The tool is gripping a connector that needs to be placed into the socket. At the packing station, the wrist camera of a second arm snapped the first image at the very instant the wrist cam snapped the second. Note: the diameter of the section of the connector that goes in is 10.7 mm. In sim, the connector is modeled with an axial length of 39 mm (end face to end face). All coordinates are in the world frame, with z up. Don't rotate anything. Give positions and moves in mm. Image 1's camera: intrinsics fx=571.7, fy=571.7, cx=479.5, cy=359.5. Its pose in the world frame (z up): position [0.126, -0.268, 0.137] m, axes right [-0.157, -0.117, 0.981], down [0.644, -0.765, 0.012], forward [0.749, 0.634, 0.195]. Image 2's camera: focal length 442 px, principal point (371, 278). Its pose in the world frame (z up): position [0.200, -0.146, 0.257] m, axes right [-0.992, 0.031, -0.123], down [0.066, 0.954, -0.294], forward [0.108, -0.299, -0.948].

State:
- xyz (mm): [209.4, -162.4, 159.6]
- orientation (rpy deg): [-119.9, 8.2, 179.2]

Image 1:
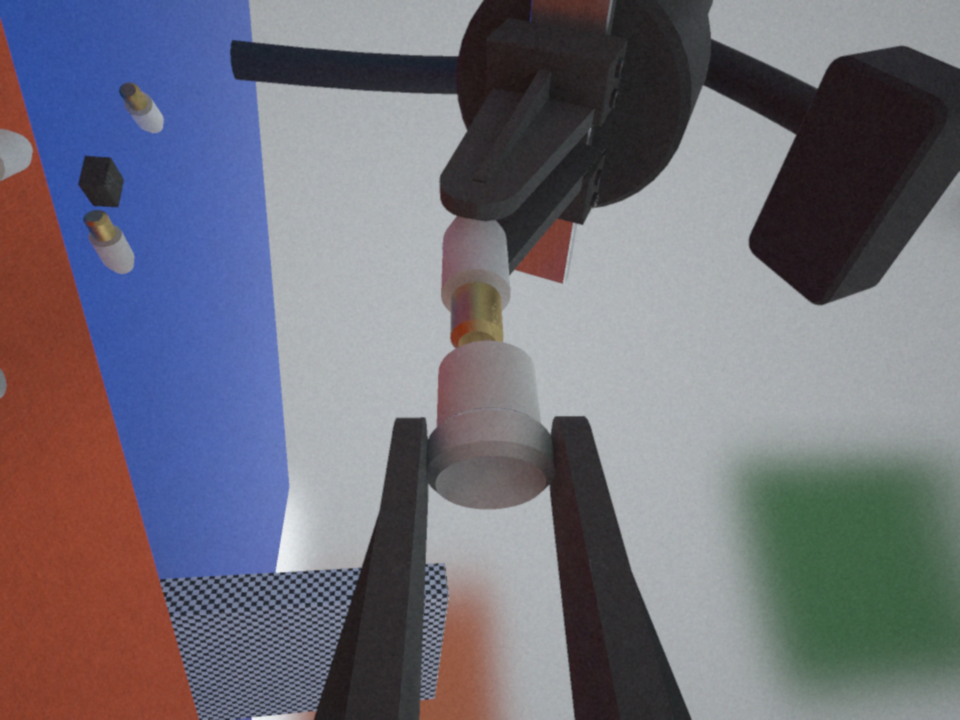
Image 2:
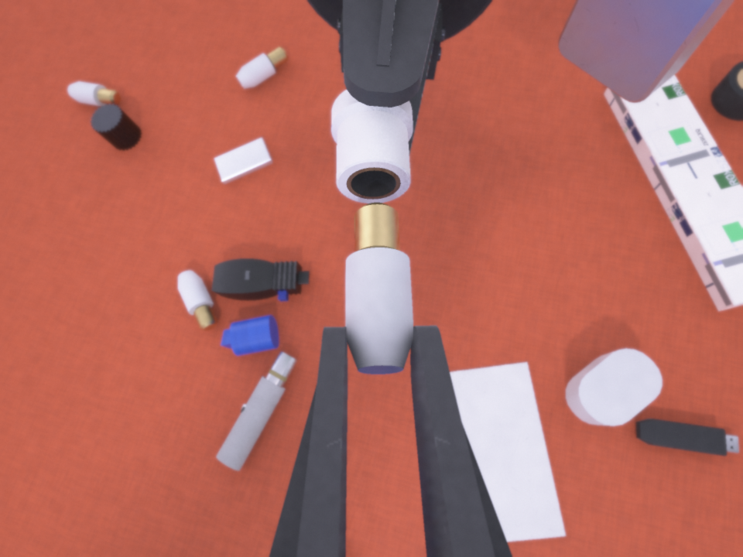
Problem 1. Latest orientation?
[-119.9, 8.2, 179.2]
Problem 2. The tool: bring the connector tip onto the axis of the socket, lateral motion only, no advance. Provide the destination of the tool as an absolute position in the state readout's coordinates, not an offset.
[209.7, -162.6, 161.4]
